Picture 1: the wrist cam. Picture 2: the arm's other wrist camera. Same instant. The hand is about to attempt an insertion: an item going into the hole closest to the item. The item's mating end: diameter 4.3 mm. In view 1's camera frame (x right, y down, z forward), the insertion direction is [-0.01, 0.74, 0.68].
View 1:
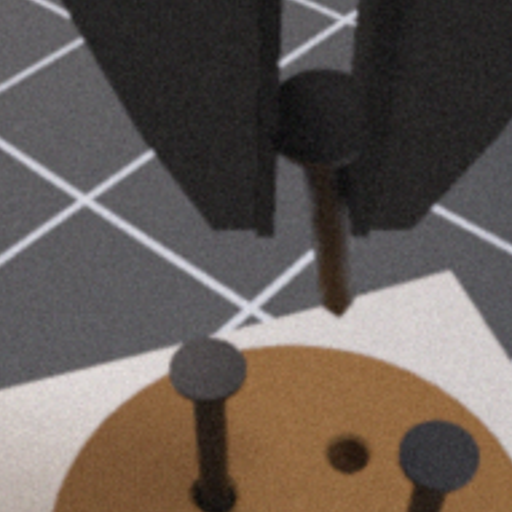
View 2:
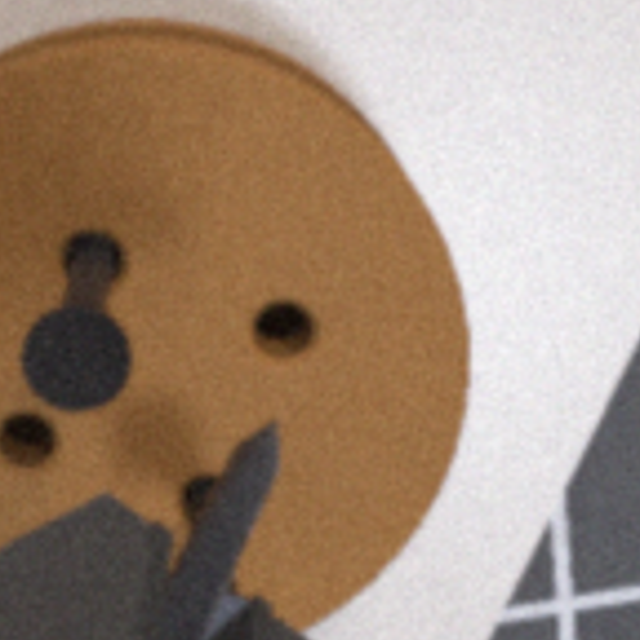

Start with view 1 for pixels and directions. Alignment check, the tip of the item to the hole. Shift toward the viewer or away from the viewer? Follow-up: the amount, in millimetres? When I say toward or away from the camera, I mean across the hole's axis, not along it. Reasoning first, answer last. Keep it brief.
View 1: leading end at [338, 316], hole at [348, 453]
View 2: leading end at [274, 422], hole at [283, 333]
Let g be the gap along the axis, d the offset away from view 1's camera, and s the offset to the right in view 1
s ≈ -3.6 mm
In view 1 it looks 16.9 mm out along the axis: 0.54 g + 0.84 d + 0.02 s = 16.9
In view 2 it looks 7.4 mm out along the axis: 0.31 g - 0.45 d + 0.84 s = 7.4
Solving: g = 32.6 mm, d = -0.7 mm
Answer: away, 0.7 mm

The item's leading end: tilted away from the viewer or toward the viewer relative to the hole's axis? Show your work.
Leading end at [338, 316]
30 mm back along its center line: [328, 205]
If it were straight, that would be at [355, 128]
The difference has a component of 65.9 px toward the viewer
At about 6.45 px/mm, that's 65.9 / 6.45 = 10.2 mm
Its rear end leans asin(10.2 / 30) = 20° that way, so its leading end points away from the viewer
Answer: away

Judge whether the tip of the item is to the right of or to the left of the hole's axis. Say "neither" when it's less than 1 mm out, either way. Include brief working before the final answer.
Leading end at [338, 316], hole at [348, 453]
Gap along the axis ≈ 32.2 mm
Pushed straight in, it lands at [324, 454]
Its miss has a component of 24.0 px to the left
Scale that way ≈ 6.68 px/mm
Offset = 24.0 / 6.68 = 3.6 mm
Answer: left

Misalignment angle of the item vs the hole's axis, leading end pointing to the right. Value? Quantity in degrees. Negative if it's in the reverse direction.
3

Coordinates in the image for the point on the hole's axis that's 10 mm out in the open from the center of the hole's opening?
[354, 416]

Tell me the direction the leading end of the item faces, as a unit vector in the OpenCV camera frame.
[0.10, 0.47, 0.88]

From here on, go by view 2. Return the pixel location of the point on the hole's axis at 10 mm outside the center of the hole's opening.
[289, 364]

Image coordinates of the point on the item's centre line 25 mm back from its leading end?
[192, 593]

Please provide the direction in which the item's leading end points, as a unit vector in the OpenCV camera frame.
[0.22, -0.55, 0.81]

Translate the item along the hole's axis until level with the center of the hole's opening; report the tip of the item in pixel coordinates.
[255, 312]

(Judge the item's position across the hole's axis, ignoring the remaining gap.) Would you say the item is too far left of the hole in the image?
Yes

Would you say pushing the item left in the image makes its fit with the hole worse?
Yes
